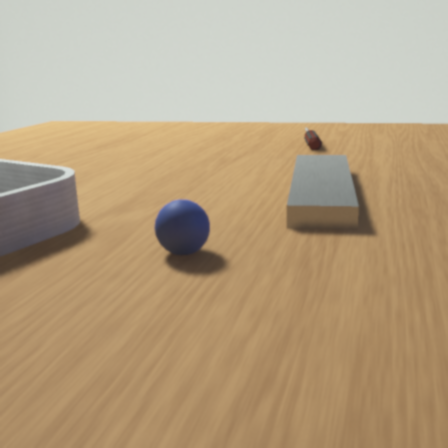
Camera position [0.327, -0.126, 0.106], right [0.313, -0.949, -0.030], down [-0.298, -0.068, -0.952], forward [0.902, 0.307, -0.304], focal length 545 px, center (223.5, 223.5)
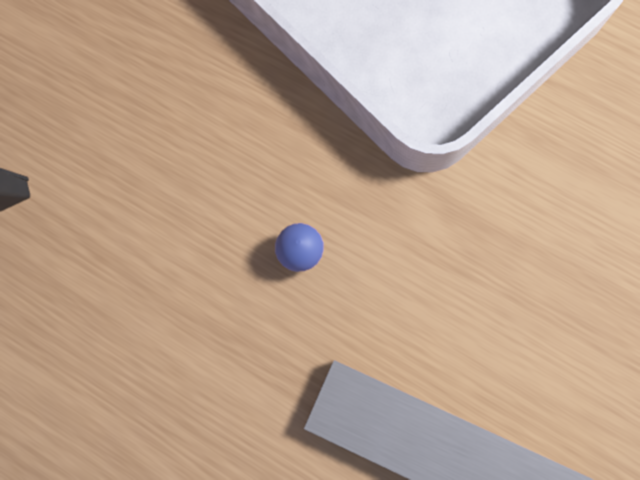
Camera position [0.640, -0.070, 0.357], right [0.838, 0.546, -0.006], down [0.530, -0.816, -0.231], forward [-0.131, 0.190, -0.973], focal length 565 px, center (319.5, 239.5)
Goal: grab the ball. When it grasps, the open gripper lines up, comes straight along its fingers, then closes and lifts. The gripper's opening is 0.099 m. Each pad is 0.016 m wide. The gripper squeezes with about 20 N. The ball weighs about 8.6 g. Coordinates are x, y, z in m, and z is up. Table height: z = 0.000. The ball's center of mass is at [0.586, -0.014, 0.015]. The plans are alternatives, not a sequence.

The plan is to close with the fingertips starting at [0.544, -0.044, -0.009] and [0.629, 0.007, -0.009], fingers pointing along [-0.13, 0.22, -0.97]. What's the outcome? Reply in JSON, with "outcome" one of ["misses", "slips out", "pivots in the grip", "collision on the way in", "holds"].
{"outcome": "collision on the way in"}

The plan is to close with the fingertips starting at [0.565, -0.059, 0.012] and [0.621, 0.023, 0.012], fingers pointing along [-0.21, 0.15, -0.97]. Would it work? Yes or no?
Yes

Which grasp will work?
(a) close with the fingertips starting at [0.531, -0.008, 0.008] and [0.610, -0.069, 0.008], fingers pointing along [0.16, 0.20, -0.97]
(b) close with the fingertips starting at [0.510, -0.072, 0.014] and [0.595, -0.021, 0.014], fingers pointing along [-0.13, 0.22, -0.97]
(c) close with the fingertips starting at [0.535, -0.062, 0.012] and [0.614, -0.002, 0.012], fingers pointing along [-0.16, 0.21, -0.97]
(c)

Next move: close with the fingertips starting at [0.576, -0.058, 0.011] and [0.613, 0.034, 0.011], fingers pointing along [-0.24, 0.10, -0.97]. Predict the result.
It's held firmly, and lifts cleanly.

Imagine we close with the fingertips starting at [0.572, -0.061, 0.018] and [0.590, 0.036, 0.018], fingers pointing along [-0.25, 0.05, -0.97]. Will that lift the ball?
Yes.

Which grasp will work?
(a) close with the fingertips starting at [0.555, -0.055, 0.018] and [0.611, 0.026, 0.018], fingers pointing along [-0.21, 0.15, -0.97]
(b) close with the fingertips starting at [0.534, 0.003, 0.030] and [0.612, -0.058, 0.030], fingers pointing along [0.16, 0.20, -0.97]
(a)

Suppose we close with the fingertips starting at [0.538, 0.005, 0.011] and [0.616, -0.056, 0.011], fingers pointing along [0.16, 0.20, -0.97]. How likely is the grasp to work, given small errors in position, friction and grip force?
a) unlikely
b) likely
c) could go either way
c
